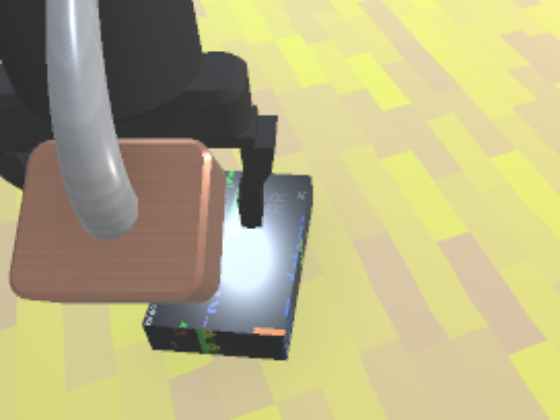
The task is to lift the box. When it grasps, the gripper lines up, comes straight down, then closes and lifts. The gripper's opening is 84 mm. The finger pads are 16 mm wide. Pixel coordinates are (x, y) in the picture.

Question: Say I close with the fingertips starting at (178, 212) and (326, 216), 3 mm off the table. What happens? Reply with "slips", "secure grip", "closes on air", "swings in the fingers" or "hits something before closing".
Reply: secure grip
